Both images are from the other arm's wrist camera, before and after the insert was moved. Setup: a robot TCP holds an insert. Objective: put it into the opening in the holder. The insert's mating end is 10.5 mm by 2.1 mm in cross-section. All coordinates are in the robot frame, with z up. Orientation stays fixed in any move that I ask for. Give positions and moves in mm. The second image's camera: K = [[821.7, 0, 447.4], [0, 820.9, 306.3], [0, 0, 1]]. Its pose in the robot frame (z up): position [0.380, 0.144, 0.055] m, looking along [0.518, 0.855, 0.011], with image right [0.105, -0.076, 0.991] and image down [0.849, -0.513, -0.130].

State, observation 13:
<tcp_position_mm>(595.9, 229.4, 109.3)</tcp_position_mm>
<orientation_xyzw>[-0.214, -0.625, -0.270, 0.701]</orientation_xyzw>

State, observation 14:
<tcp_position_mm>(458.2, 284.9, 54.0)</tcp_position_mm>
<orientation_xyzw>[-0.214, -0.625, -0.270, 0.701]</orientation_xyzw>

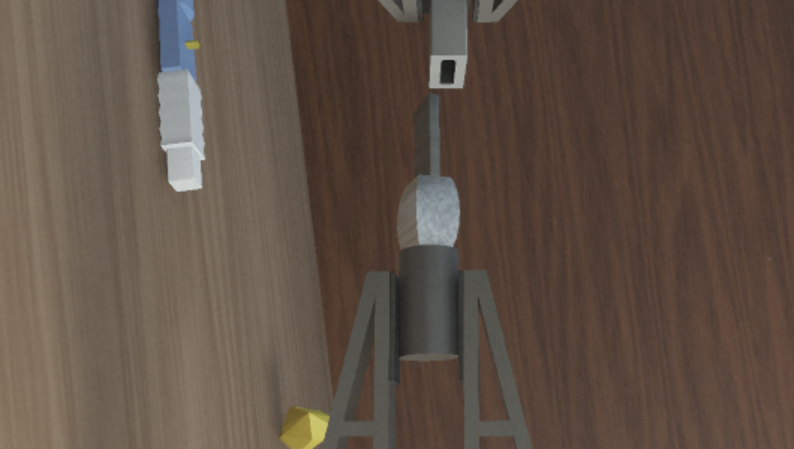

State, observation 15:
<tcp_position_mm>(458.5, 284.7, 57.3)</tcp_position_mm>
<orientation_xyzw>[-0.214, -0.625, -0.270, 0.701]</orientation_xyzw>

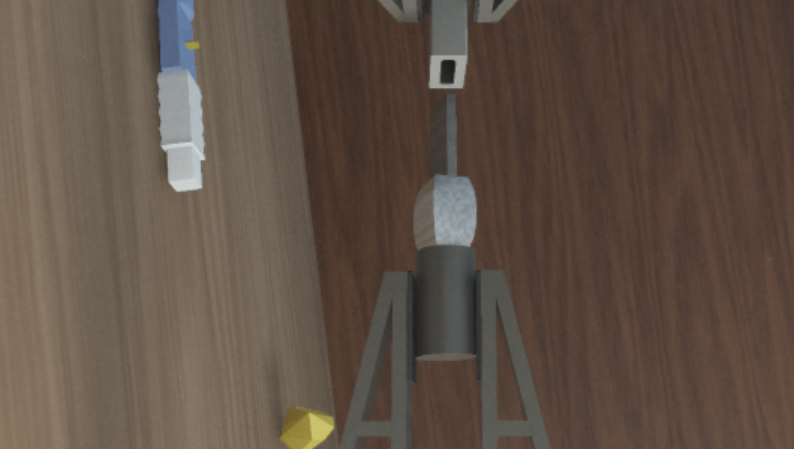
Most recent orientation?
[-0.214, -0.625, -0.270, 0.701]

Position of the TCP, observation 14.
(458.2, 284.9, 54.0)
